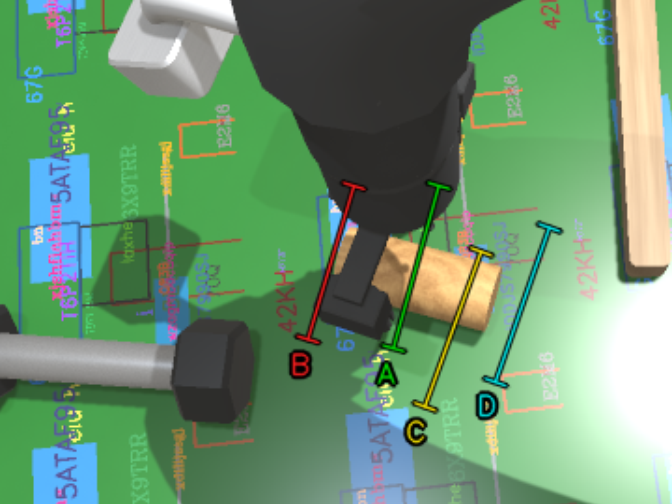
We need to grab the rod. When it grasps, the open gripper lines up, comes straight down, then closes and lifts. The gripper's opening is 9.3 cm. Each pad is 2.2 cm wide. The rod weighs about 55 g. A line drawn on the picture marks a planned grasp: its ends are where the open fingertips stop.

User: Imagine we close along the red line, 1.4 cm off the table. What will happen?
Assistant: It's held firmly, and lifts cleanly.
